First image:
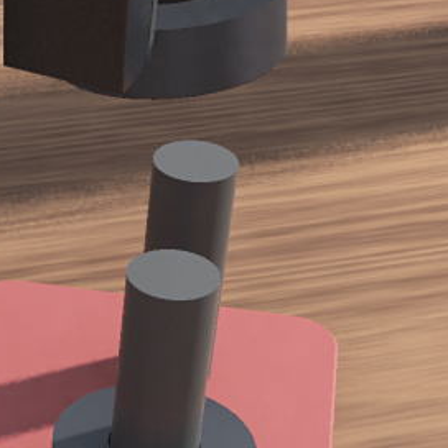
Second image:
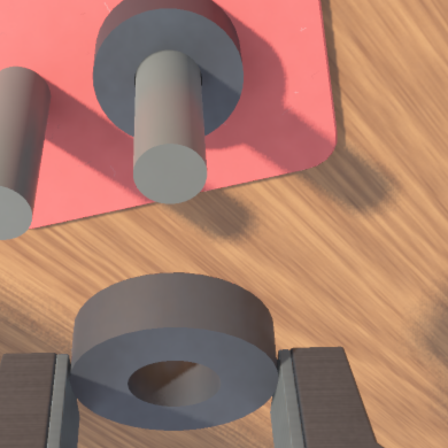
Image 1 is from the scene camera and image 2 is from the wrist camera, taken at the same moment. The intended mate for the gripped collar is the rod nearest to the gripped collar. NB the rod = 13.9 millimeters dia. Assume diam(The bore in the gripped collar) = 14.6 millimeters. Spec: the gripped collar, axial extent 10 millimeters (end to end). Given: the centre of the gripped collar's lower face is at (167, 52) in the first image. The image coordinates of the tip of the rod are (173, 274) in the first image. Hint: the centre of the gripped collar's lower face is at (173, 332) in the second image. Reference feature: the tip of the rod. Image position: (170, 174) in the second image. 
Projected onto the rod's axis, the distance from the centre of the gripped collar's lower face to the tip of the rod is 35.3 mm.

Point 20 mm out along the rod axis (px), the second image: (171, 247)
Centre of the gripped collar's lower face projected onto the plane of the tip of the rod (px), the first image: (145, 267)
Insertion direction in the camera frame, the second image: [-0.03, -0.76, 0.65]
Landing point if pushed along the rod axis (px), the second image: (171, 193)
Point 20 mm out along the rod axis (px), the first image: (186, 156)
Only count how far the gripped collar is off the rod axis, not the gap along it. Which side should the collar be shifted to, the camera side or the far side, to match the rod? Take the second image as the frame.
The camera side, 4.4 mm.
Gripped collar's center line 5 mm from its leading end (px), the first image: (166, 18)
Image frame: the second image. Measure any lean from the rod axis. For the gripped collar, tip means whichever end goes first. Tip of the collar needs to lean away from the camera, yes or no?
Yes
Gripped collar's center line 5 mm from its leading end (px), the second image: (174, 358)
